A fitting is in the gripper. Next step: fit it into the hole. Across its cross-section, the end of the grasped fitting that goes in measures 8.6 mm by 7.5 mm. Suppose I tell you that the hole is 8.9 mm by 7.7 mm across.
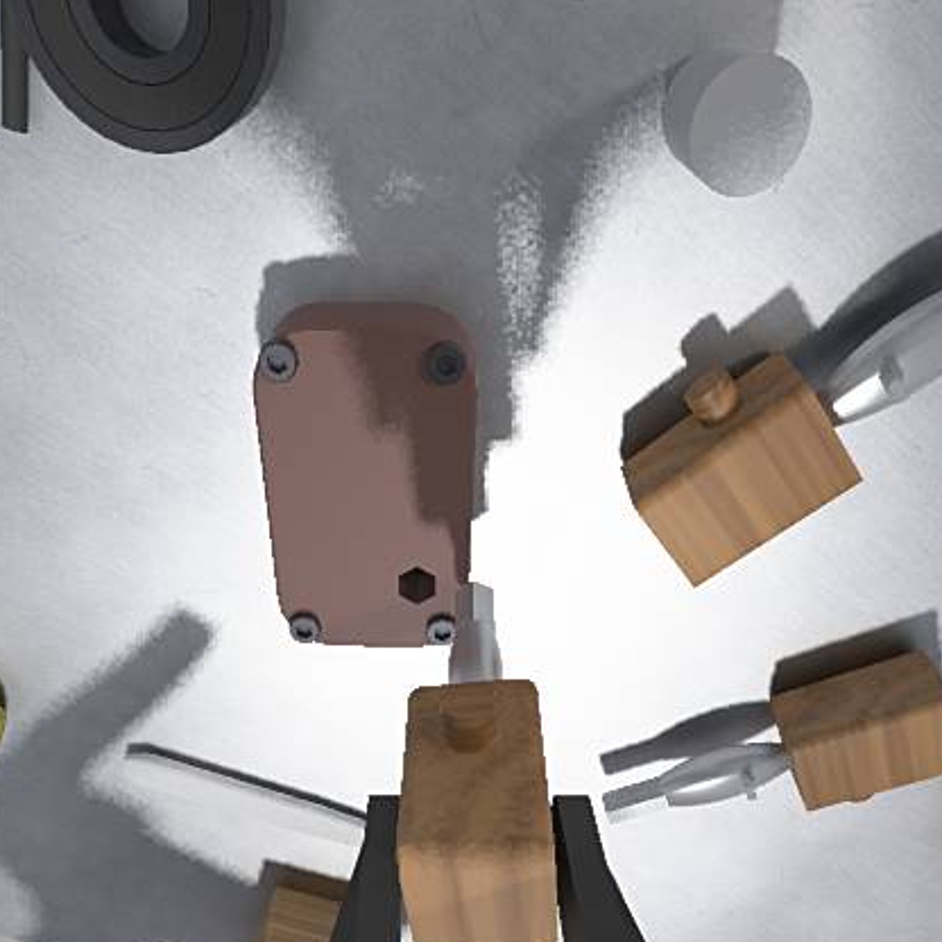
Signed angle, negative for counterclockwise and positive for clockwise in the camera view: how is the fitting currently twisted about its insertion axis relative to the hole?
-7°
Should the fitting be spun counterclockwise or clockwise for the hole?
Clockwise
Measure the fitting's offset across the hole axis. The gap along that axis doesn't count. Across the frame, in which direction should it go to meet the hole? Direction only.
left
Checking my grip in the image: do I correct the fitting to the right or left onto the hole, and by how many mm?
Left, 11.9 mm
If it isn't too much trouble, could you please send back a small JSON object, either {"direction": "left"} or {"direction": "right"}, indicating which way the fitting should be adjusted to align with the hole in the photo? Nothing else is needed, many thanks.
{"direction": "left"}
